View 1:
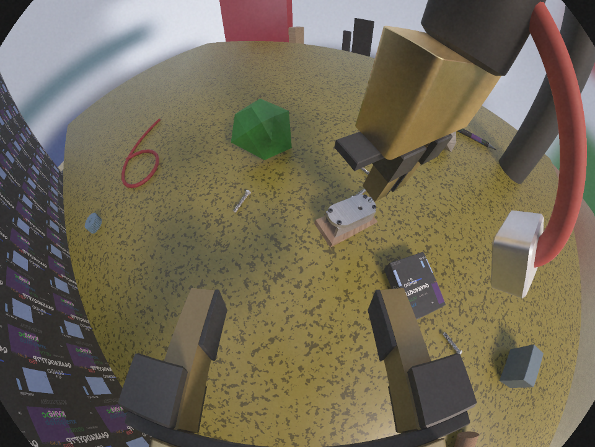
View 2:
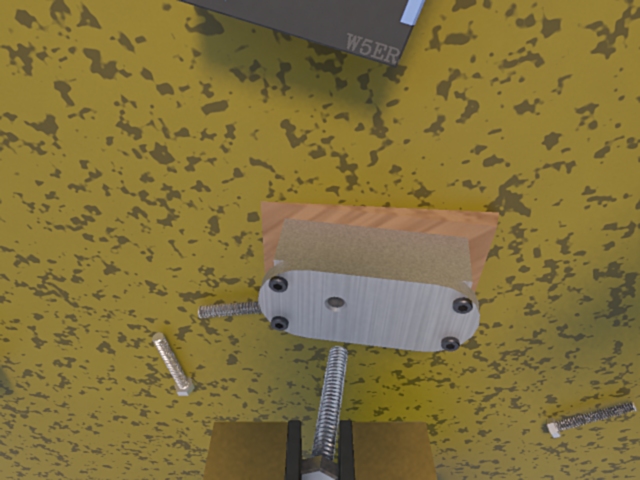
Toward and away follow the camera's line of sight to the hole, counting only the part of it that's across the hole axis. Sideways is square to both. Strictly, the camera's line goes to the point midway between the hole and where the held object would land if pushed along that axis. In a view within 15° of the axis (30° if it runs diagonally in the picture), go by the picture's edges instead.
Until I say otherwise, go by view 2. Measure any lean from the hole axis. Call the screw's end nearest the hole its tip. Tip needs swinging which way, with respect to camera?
Toward the camera.

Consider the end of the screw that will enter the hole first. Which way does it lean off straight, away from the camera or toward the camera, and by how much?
Away from the camera, 12°

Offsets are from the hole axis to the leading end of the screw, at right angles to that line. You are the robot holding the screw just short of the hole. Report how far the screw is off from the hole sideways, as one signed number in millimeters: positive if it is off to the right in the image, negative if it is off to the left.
+2 mm

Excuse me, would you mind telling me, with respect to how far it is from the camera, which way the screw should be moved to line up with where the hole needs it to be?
Farther from the camera

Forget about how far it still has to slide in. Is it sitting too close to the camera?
Yes
